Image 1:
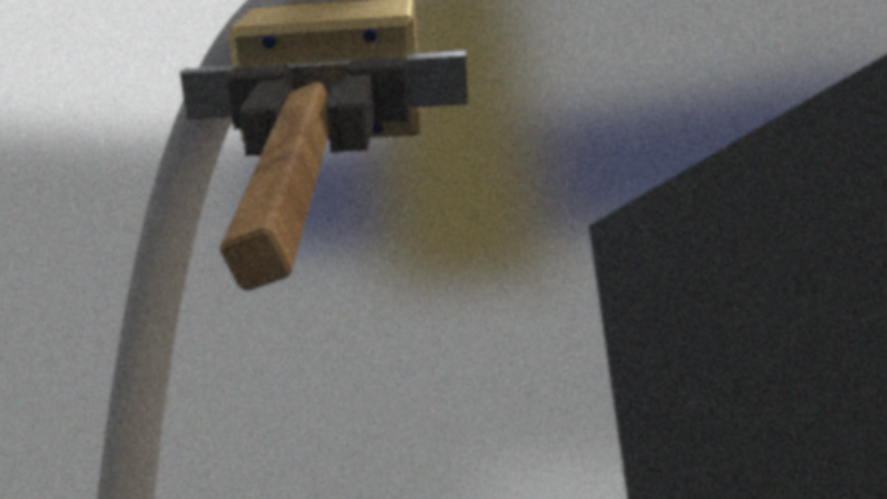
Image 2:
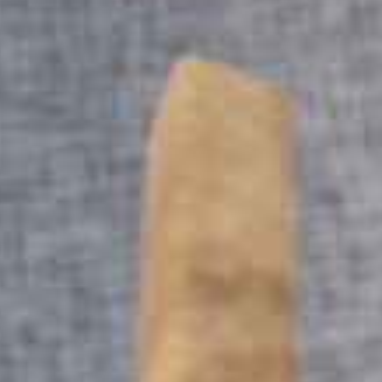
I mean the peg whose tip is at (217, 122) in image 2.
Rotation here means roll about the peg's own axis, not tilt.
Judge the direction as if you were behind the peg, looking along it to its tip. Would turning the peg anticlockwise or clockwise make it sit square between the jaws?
anticlockwise

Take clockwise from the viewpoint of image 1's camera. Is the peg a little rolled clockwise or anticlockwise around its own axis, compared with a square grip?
anticlockwise

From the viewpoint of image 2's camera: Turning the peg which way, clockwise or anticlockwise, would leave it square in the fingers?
anticlockwise
